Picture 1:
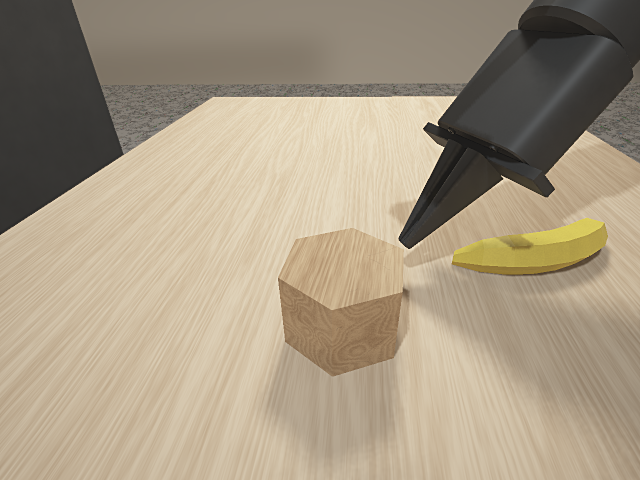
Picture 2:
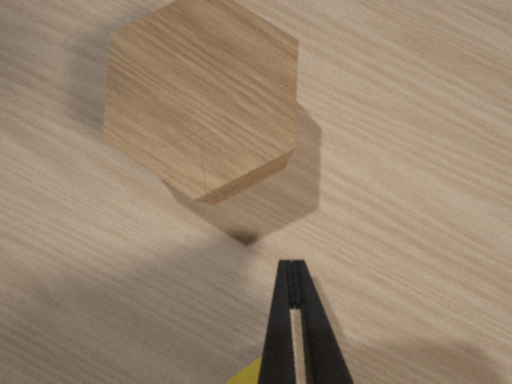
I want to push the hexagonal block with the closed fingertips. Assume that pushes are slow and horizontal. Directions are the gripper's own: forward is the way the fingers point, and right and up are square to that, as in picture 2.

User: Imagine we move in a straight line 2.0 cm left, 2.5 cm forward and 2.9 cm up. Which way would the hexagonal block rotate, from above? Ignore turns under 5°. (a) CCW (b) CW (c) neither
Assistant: c

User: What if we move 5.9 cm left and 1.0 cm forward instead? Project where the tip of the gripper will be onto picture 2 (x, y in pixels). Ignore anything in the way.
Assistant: (128, 241)
